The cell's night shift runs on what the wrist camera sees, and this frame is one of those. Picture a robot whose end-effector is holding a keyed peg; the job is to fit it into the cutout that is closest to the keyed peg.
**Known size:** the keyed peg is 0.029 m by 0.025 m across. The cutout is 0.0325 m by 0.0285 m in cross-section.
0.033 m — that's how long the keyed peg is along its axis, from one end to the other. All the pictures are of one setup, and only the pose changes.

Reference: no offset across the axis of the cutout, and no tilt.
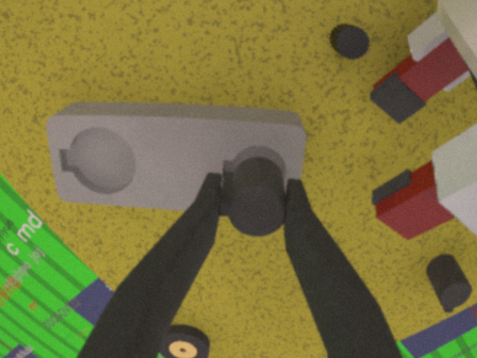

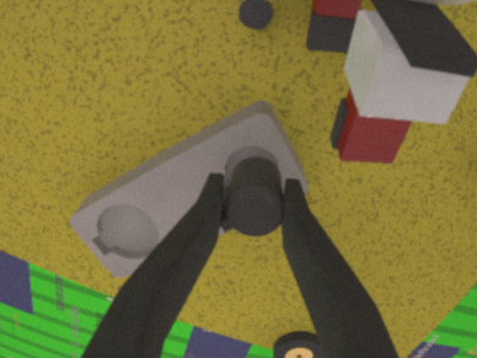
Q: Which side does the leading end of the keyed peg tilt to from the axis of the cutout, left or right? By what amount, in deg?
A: 0 degrees
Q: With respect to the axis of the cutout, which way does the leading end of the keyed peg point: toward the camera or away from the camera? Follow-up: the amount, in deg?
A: 0 degrees
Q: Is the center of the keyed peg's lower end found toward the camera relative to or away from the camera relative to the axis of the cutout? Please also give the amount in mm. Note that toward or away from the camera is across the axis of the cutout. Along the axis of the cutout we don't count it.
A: toward, 1 mm
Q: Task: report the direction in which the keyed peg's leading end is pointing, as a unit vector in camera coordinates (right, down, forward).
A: [0.04, -0.52, 0.85]

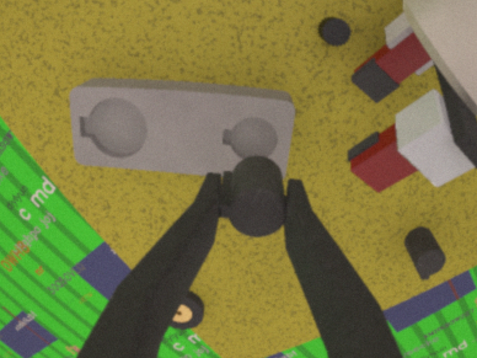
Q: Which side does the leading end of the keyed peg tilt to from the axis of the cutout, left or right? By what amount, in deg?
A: left, 1 degree
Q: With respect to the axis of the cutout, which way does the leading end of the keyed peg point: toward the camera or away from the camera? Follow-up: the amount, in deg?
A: toward, 3 degrees
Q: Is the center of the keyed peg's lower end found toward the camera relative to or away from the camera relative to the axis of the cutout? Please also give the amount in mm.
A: away, 3 mm
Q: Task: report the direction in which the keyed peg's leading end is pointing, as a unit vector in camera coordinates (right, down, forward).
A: [0.02, -0.56, 0.83]

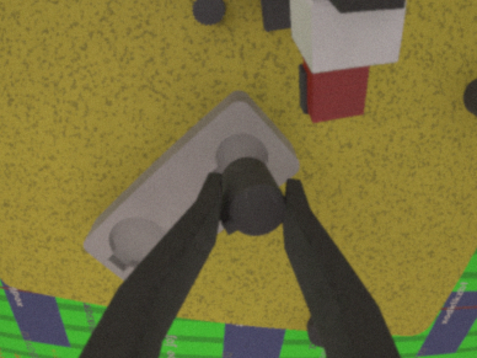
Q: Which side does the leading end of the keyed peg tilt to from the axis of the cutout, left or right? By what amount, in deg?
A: left, 8 degrees
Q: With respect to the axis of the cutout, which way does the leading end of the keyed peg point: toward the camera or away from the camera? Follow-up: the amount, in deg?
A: 0 degrees
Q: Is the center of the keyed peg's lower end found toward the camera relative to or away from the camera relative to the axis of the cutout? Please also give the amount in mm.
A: away, 2 mm
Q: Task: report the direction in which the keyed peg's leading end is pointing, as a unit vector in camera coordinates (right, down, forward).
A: [-0.18, -0.50, 0.85]

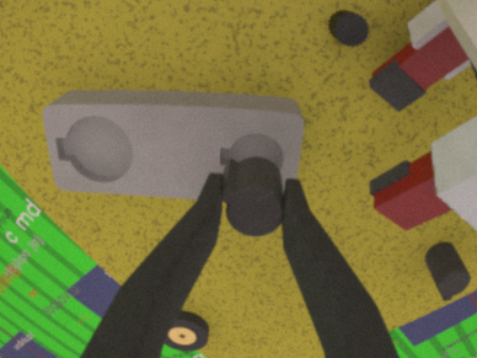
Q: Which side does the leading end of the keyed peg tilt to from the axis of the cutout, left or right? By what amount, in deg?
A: 0 degrees
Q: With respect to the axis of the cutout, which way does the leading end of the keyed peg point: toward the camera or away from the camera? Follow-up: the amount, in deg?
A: away, 3 degrees
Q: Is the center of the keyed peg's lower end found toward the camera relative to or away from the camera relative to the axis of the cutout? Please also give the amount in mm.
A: away, 6 mm
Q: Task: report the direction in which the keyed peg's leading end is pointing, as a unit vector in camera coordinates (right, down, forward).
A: [0.04, -0.52, 0.85]

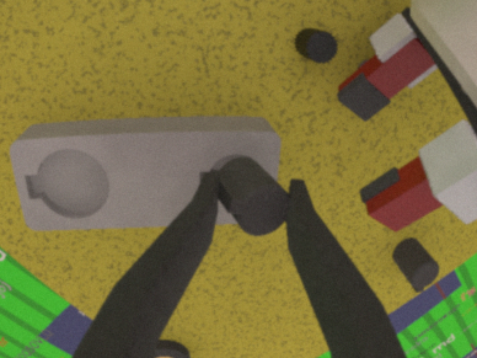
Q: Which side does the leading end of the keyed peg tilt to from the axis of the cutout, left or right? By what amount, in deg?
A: left, 11 degrees
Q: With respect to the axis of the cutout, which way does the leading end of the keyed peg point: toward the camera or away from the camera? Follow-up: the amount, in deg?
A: toward, 4 degrees
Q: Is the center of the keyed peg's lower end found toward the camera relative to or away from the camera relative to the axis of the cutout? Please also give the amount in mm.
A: toward, 4 mm
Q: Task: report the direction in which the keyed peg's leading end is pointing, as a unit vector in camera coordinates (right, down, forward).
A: [-0.37, -0.49, 0.79]
